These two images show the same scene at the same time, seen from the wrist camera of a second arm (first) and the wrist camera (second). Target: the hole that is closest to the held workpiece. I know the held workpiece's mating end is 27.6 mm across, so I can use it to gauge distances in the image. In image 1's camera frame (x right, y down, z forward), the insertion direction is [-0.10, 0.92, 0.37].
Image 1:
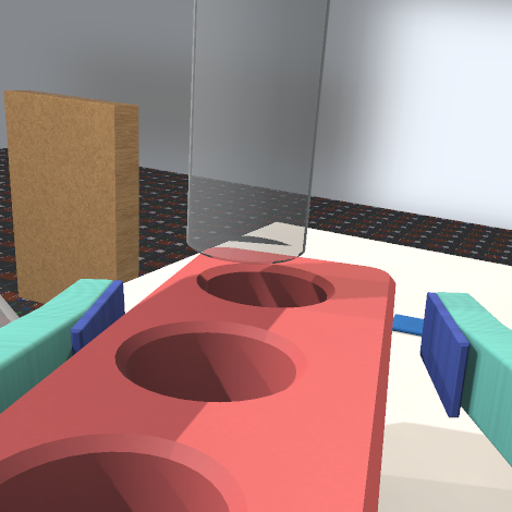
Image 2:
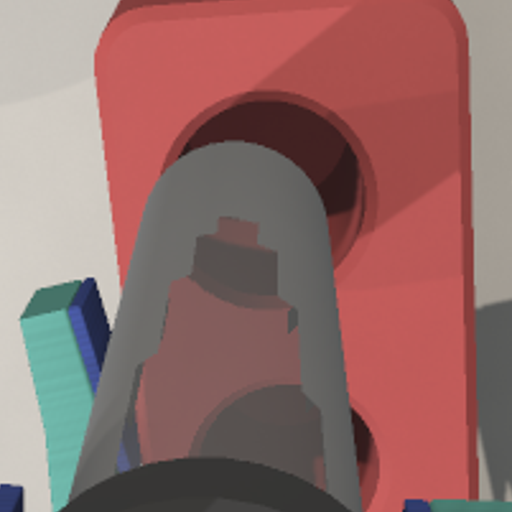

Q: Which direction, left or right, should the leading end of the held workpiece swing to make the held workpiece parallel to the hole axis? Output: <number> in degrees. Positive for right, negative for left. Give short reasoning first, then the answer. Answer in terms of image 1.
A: Leading end at [246, 248]
50 mm back along its center line: [261, 13]
If it were straight, that would be at [261, 12]
The difference has a component of 0.0 px right
At about 4.89 px/mm, that's 0.0 / 4.89 = 0.0 mm
Its tail end leans asin(0.0 / 50) = 0° that way
Answer: 0
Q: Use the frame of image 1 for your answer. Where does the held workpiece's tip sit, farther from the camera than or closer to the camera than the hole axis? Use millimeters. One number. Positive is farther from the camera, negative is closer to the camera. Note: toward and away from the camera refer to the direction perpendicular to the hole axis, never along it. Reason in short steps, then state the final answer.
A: Image 1: leading end at [246, 248], hole at [266, 283]
Image 2: leading end at [234, 234], hole at [267, 203]
Let g be the gap along the axis, d the offset away from image 1's camera, and s the offset to the right in image 1
s ≈ -5.4 mm
In image 1 it looks 7.7 mm out along the axis: 0.95 g + 0.31 d + 0.01 s = 7.7
In image 2 it looks 4.5 mm out along the axis: 0.24 g - 0.93 d - 0.27 s = 4.5
Solving: g = 8.5 mm, d = -1.1 mm
Answer: -1.1
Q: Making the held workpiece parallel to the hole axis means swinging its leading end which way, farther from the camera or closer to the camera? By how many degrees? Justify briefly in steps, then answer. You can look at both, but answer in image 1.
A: If it were straight, the held workpiece would be seen about 75° from end-on
It's seen about 75° from end-on
Its tail end leans 75 - 75 = 0°
Answer: 0 degrees
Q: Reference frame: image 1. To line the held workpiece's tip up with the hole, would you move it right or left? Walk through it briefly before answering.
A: Leading end at [246, 248], hole at [266, 283]
Gap along the axis ≈ 8.5 mm
Pushed straight in, it lands at [244, 282]
Its miss has a component of 22.4 px left
Scale that way ≈ 4.17 px/mm
Offset = 22.4 / 4.17 = 5.4 mm
Answer: right
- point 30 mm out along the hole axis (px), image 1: [276, 156]
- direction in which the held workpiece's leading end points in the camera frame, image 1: [-0.10, 0.92, 0.37]
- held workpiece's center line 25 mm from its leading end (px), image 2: [231, 284]
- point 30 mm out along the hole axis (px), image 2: [267, 258]
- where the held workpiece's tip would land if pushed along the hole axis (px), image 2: [235, 219]
